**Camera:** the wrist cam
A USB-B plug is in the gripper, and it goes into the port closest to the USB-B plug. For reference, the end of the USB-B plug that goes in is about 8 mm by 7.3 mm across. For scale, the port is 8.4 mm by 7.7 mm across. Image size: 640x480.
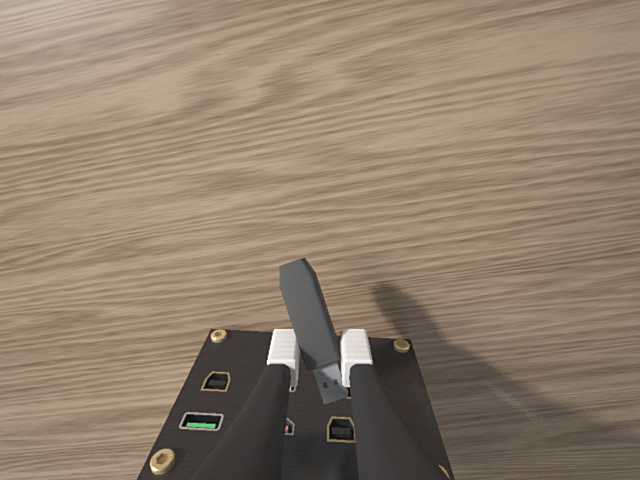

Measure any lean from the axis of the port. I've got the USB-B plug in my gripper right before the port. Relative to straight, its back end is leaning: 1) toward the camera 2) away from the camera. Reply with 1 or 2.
2
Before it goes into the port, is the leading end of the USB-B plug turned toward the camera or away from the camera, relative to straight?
toward
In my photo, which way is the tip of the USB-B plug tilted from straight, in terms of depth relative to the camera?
Toward the camera
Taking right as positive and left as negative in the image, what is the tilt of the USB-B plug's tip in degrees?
24°
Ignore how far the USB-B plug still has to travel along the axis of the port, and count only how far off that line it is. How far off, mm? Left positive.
3 mm
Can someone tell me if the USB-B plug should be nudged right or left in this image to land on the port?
It should be nudged right.
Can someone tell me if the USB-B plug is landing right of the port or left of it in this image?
It's landing left of it.
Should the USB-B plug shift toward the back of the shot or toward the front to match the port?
Toward the front
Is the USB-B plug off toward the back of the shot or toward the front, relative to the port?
Toward the back
